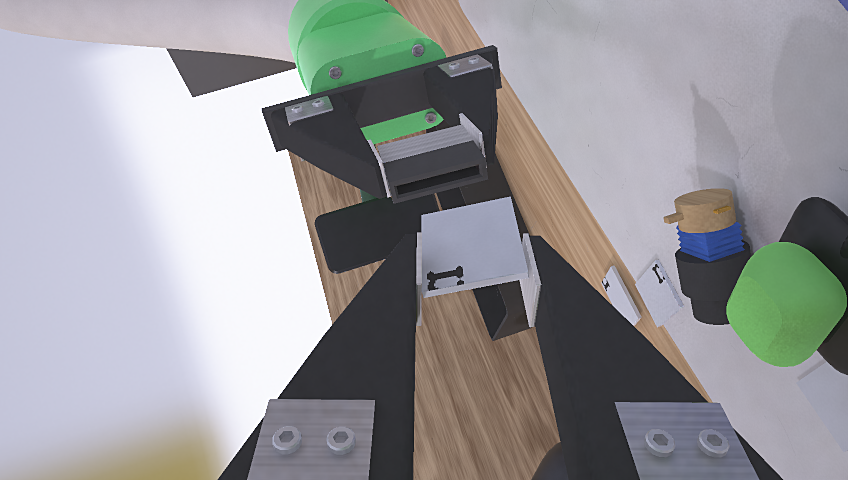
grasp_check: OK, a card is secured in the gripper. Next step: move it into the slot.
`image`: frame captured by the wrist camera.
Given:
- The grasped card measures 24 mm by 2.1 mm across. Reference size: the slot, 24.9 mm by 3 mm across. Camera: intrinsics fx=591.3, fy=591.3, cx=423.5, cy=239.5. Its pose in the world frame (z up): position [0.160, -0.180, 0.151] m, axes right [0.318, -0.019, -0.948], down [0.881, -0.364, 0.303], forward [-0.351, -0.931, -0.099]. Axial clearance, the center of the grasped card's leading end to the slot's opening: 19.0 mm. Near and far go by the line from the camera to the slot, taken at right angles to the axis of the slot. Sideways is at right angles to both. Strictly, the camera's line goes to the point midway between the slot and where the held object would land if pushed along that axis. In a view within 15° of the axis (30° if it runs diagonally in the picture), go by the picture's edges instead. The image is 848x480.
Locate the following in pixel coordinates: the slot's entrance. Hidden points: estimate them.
[439, 181]
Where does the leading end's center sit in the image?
[466, 208]
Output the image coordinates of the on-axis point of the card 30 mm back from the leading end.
[474, 279]
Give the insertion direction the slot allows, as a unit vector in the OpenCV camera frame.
[-0.18, -0.51, 0.84]
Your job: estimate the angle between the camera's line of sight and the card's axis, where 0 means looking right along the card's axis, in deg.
32.2°
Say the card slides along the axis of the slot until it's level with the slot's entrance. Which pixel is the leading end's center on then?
[450, 178]
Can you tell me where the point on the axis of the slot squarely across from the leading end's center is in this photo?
[453, 211]
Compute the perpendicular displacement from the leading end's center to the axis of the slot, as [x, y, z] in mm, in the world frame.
[-0.3, 0.0, 3.5]
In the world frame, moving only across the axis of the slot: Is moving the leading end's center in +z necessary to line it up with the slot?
Yes
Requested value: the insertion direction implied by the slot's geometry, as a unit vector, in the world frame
[-0.80, -0.59, -0.07]
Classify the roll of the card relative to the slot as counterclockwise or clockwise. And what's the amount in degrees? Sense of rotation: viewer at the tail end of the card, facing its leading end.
Counterclockwise, 3.4°
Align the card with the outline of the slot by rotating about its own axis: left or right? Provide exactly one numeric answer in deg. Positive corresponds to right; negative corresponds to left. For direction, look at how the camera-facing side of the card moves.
3.4
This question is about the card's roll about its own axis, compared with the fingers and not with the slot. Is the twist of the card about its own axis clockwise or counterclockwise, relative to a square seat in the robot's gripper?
Counterclockwise
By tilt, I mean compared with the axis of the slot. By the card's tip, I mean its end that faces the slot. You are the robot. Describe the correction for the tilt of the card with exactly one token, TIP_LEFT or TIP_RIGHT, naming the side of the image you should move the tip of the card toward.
TIP_LEFT
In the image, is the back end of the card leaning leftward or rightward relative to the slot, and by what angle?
Leftward, 10.9°
